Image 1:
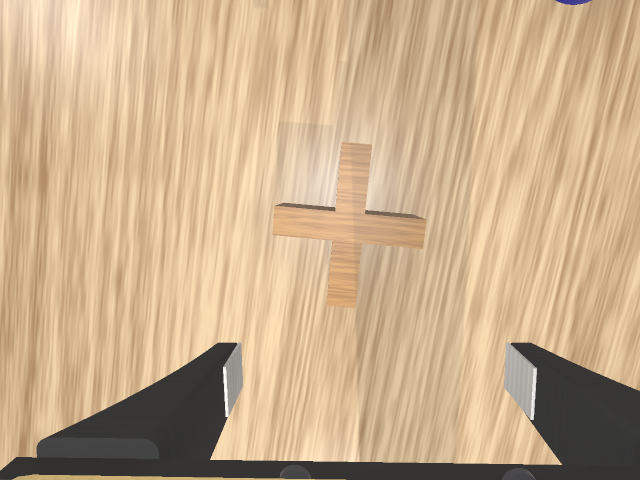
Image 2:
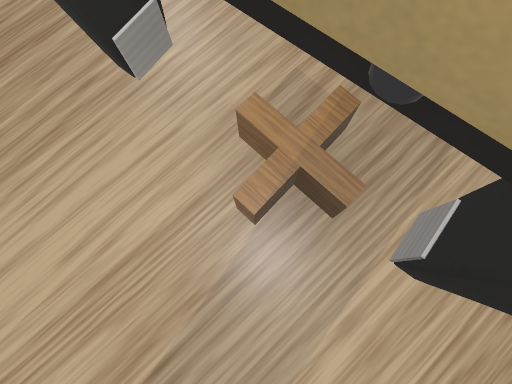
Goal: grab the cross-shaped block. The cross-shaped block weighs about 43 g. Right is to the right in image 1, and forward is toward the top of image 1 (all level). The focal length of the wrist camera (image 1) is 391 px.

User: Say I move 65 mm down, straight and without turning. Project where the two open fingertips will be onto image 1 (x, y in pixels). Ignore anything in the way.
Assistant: (275, 301) and (445, 301)

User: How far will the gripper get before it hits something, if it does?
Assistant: All the way

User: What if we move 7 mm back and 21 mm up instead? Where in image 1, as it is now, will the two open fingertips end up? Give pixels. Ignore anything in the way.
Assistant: (224, 425) and (538, 428)

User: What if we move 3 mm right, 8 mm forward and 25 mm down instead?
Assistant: (265, 312) and (485, 312)

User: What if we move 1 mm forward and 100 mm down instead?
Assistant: (284, 282) and (428, 281)

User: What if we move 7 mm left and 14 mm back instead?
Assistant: (222, 405) and (479, 408)

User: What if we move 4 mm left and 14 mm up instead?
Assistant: (215, 386) and (511, 388)

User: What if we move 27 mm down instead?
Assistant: (259, 331) and (474, 331)
